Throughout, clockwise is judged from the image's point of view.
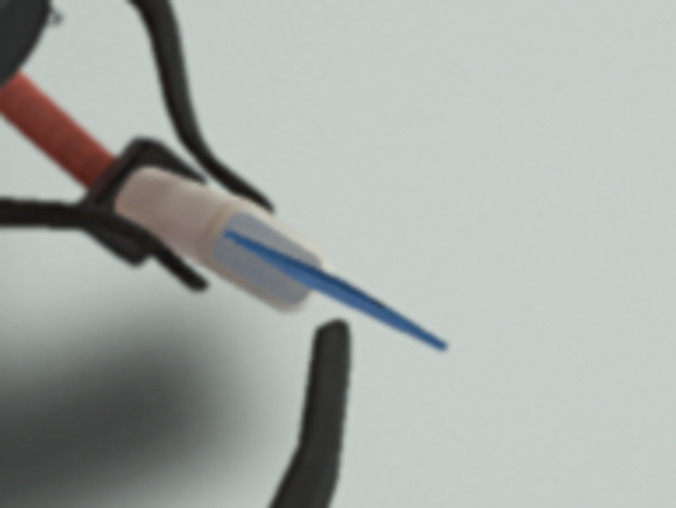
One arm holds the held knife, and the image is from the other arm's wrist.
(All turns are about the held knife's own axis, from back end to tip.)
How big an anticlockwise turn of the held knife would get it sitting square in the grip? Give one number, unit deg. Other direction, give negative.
-9.9
